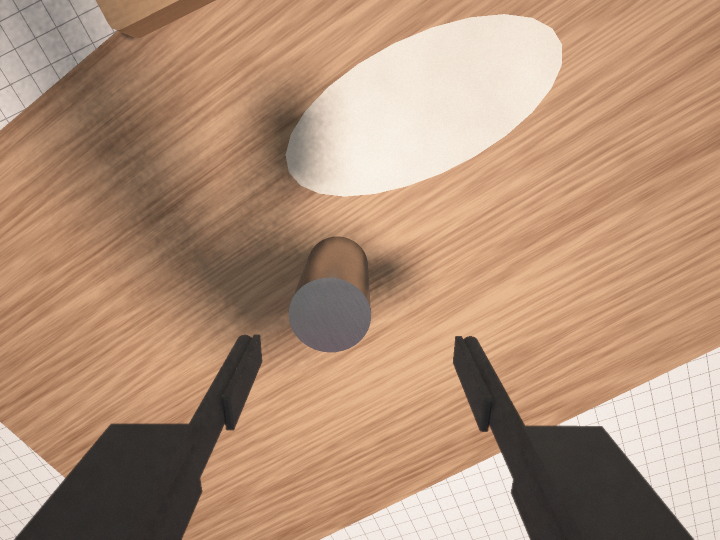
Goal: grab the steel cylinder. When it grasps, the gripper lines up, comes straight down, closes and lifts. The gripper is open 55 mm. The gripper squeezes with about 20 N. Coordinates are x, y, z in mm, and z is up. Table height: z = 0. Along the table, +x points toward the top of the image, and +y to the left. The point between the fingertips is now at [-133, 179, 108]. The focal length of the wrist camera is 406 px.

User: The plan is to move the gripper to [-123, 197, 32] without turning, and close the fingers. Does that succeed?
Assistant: No.

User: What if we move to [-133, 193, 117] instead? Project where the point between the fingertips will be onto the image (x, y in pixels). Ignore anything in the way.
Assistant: [305, 365]

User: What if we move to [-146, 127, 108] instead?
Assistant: [532, 386]

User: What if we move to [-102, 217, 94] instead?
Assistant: [228, 232]

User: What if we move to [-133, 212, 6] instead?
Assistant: [295, 248]
